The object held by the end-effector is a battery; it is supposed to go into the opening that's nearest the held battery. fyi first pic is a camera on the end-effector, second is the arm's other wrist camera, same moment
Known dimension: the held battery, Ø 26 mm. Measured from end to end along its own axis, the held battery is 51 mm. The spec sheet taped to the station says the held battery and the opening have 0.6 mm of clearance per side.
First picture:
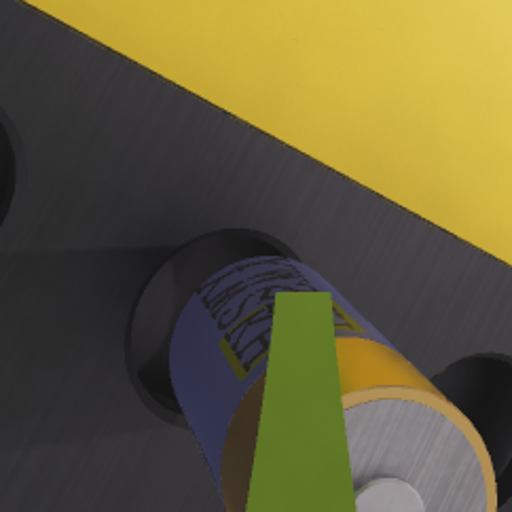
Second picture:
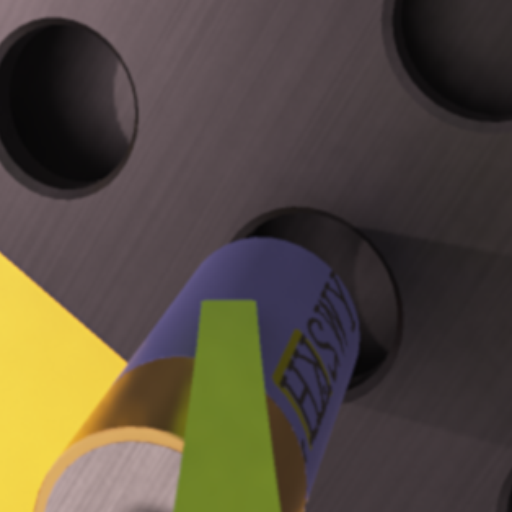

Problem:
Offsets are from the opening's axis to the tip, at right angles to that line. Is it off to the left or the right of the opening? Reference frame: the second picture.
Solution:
left

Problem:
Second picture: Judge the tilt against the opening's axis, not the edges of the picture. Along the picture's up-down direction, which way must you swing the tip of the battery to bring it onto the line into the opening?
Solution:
Downward

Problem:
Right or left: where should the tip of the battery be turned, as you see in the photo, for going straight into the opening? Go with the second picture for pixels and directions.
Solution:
right
